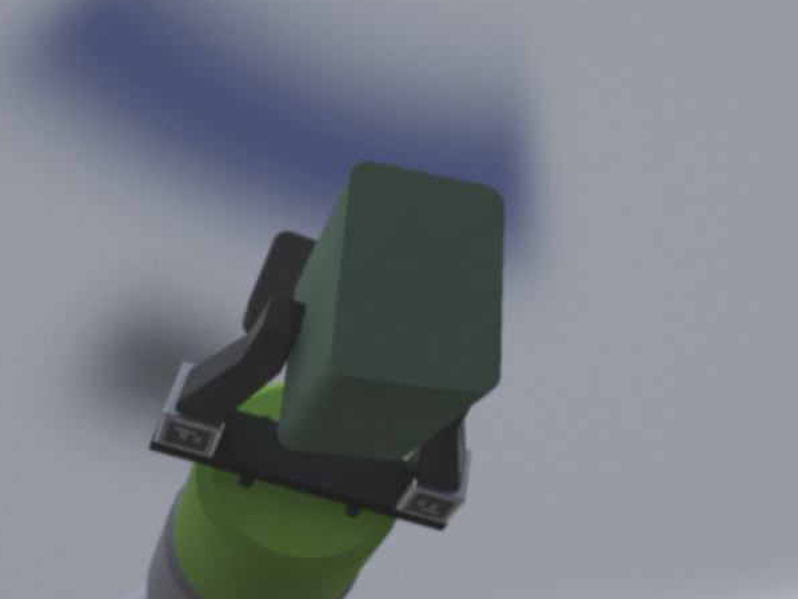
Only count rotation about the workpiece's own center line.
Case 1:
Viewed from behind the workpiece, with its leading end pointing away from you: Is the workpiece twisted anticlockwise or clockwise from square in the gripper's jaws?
Clockwise
